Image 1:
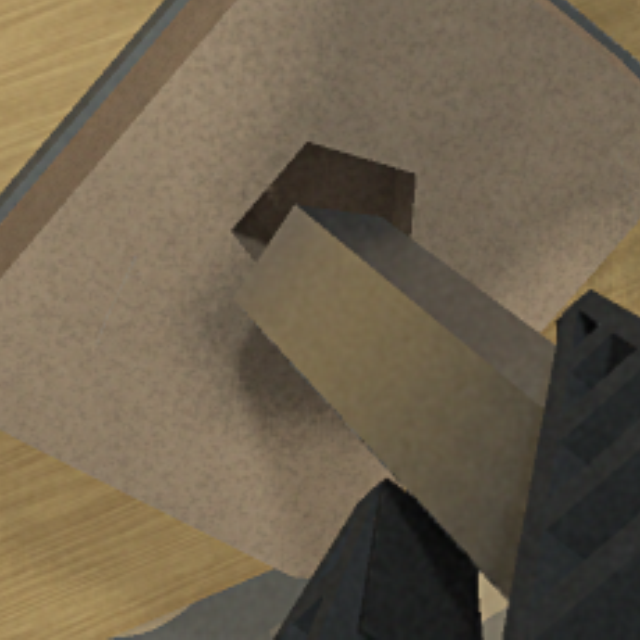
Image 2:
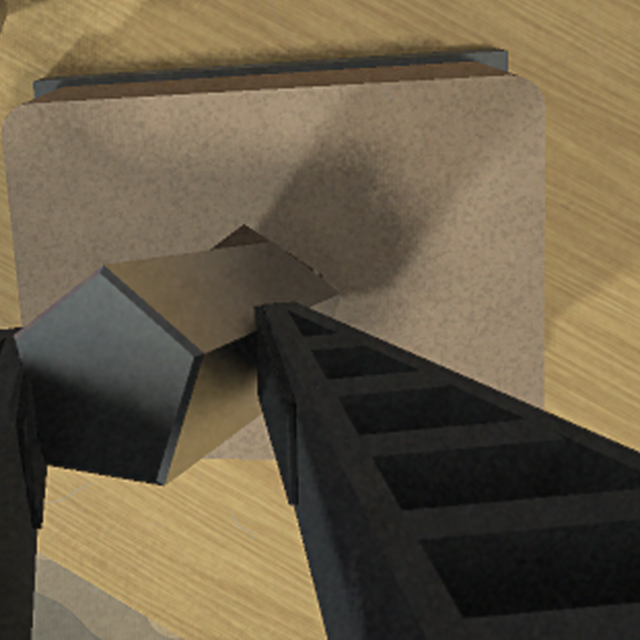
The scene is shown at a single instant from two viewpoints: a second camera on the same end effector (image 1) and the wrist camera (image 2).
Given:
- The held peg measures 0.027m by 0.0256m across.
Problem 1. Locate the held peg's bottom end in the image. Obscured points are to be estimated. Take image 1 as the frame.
(314, 276)
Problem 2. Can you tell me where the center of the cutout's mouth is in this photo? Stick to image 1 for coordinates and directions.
(332, 228)
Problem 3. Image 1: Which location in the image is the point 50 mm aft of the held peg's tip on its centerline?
(492, 438)
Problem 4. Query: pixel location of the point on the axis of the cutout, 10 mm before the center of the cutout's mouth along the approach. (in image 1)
(338, 258)
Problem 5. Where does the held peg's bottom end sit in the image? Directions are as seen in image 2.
(275, 311)
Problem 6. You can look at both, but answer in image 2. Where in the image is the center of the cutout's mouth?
(248, 299)
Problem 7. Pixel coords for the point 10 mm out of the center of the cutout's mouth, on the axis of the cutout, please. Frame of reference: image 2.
(246, 317)
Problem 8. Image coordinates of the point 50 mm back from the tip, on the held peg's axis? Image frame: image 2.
(177, 350)
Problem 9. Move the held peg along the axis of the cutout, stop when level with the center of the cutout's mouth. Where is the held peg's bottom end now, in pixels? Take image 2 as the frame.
(275, 298)
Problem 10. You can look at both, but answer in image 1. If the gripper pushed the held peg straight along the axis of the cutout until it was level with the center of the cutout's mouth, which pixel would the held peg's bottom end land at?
(311, 253)
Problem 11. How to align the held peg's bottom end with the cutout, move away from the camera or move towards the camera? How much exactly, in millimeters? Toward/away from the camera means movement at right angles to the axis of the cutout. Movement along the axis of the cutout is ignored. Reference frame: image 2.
away, 1 mm
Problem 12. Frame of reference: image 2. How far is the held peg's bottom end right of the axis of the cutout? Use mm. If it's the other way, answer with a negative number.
+6
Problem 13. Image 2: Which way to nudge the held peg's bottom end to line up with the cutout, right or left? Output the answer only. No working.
left
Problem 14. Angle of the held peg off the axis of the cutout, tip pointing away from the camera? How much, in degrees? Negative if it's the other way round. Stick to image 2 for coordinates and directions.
+13.6
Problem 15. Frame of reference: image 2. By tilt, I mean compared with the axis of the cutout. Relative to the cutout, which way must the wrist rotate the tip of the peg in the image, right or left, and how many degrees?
Left, 17.3 degrees
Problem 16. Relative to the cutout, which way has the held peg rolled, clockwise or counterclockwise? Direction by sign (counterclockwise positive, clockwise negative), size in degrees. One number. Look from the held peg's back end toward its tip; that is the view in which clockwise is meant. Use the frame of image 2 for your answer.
0.0
